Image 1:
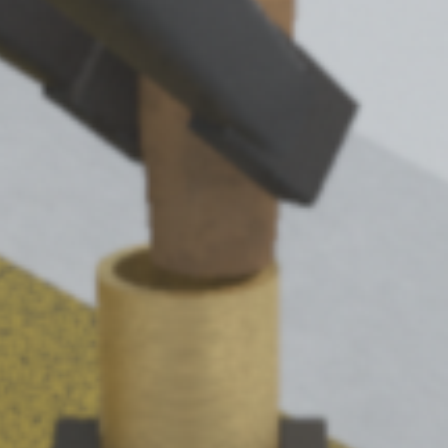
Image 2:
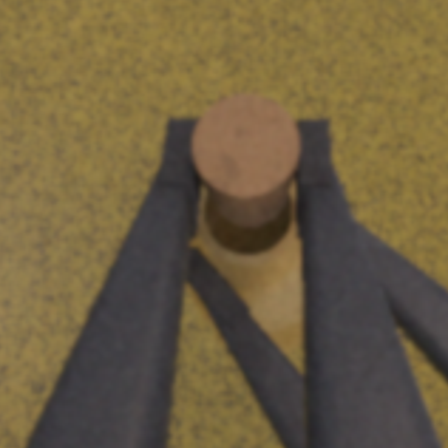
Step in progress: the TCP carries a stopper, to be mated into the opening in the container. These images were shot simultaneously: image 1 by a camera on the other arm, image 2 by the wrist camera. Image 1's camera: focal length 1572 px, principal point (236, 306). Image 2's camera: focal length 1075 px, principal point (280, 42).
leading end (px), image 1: (212, 257)
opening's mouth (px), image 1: (187, 267)
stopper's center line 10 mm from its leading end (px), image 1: (214, 166)
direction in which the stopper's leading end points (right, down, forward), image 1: [-0.02, 0.94, 0.33]
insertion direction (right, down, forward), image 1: [0.00, 0.94, 0.34]
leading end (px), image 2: (250, 189)
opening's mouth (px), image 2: (248, 210)
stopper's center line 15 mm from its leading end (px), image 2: (248, 167)
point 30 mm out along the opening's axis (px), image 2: (242, 169)
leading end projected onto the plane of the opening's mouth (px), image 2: (250, 190)
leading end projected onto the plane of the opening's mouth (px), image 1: (212, 259)

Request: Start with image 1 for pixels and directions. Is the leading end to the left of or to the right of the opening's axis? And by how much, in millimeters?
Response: right, 2.7 mm

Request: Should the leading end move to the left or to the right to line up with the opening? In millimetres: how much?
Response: left, 2.7 mm

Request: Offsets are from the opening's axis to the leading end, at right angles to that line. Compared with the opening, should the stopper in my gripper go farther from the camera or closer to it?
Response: It should go closer to the camera.

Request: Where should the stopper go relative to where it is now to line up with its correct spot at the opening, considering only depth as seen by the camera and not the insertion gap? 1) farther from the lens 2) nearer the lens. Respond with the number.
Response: 2
